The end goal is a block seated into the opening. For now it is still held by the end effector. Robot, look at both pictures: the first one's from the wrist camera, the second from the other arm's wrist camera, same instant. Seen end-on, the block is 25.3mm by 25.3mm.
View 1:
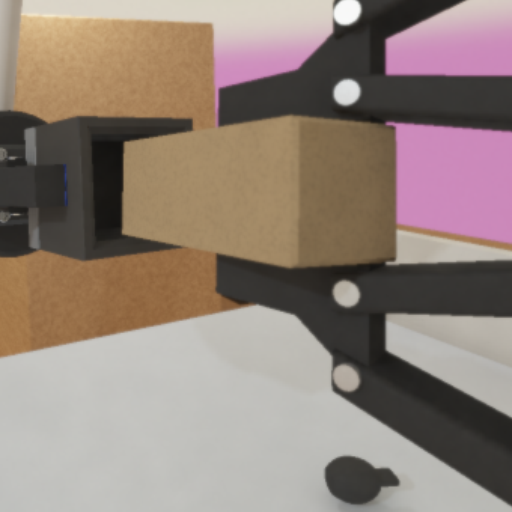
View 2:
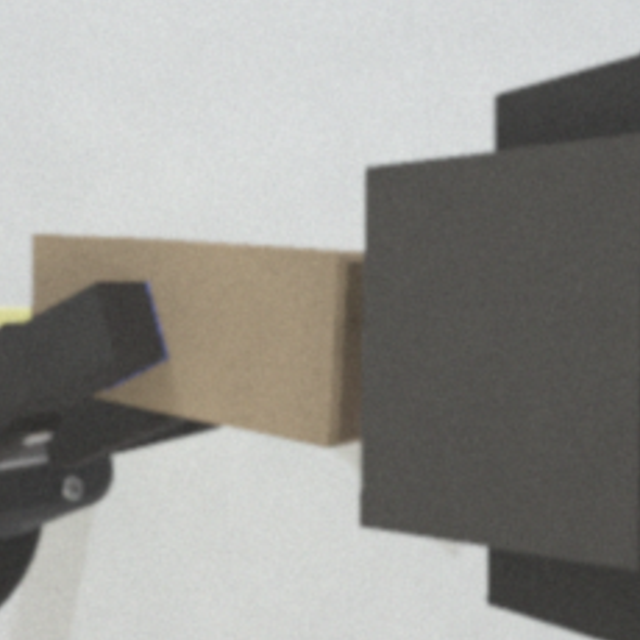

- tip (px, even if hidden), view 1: (161, 188)
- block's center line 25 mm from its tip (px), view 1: (211, 189)
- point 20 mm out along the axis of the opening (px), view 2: (334, 346)
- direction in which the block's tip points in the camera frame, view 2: [0.79, 0.10, -0.61]

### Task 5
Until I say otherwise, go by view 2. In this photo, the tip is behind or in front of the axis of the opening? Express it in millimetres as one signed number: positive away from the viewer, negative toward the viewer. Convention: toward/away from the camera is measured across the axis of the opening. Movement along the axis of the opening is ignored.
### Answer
1
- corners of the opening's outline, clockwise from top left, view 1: (94, 133), (181, 133), (186, 232), (98, 242)
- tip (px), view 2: (395, 347)
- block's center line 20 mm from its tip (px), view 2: (286, 332)
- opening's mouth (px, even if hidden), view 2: (454, 348)

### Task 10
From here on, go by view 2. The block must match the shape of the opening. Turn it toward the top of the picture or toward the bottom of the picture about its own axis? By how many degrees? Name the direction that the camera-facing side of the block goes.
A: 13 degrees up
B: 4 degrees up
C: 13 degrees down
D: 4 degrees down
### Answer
B

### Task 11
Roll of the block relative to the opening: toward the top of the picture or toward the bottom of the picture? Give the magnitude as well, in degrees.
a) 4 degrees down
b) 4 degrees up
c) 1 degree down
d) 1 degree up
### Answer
a

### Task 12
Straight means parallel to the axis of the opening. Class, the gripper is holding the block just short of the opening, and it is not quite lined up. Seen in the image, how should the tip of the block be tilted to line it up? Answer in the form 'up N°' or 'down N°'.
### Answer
up 5°

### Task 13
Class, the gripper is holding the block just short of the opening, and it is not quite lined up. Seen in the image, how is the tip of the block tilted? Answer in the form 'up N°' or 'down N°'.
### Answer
down 5°
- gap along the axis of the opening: 10 mm
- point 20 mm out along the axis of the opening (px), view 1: (182, 184)
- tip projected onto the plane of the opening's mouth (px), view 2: (458, 348)

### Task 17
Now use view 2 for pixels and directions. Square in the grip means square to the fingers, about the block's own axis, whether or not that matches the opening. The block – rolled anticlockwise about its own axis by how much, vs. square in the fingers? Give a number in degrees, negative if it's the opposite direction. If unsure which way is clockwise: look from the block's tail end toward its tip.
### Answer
0
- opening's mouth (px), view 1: (142, 185)
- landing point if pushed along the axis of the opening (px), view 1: (142, 188)

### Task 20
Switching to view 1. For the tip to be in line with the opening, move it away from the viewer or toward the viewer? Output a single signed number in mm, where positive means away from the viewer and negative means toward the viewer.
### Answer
0
